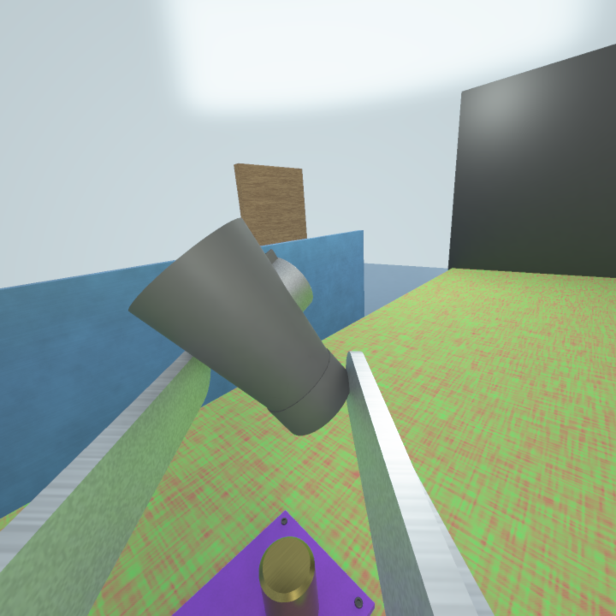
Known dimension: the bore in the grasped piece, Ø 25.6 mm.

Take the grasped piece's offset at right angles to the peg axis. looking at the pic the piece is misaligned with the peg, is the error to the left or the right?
to the right

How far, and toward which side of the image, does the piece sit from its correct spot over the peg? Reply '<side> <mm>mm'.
right 21.6mm
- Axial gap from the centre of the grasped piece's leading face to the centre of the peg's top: 71.5 mm

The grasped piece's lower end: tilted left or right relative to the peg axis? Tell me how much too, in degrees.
Right, 35 deg
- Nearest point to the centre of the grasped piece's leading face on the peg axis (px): [267, 433]

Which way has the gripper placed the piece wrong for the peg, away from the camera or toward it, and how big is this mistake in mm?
Away from the camera, 16.0 mm.

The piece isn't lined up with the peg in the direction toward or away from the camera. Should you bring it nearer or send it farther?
Nearer
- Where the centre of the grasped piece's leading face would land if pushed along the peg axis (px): [327, 520]
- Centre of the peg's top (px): [286, 563]

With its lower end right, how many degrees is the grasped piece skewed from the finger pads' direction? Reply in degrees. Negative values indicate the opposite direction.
41
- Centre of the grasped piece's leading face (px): [319, 400]
